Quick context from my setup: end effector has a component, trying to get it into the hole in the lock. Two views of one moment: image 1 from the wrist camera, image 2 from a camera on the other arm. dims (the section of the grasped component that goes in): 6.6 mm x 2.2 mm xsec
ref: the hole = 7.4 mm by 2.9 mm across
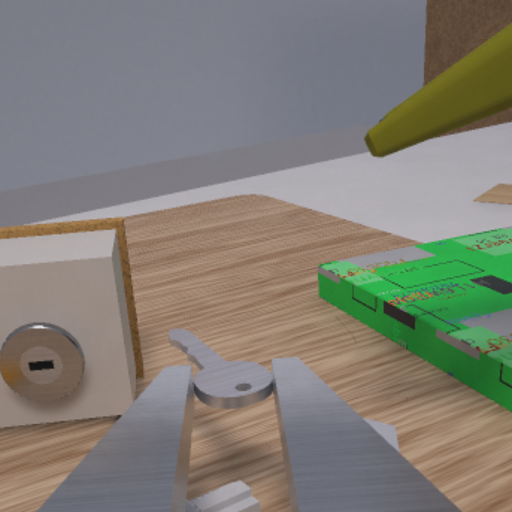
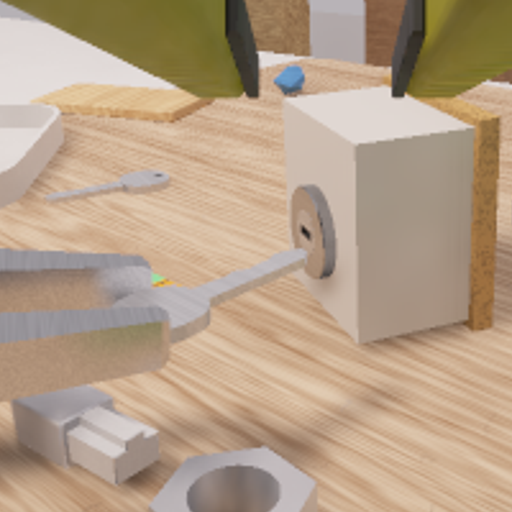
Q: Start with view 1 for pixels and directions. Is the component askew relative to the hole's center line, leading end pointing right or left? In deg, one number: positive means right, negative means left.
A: -21
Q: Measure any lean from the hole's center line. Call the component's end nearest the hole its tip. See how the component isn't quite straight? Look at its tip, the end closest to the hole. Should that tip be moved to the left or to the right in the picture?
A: Right
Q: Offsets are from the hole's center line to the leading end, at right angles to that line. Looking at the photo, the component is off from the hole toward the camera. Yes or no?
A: Yes
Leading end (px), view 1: (173, 332)
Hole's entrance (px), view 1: (41, 365)
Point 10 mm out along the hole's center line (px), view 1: (37, 379)
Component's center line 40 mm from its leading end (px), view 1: (237, 387)
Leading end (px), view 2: (304, 254)
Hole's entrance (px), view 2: (306, 232)
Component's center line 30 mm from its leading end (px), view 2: (192, 301)
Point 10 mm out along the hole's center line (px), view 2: (270, 239)
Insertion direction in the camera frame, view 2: [0.93, -0.16, 0.34]
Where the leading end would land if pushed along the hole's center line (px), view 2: (370, 242)
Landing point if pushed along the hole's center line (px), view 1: (172, 313)
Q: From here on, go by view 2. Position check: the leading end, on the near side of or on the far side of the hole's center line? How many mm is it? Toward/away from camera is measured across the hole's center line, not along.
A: Near side, 42.9 mm
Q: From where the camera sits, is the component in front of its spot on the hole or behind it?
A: in front
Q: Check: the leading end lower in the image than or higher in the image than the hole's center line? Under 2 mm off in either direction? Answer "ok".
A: Lower
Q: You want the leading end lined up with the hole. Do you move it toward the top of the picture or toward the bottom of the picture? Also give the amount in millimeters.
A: Up, 5.0 mm
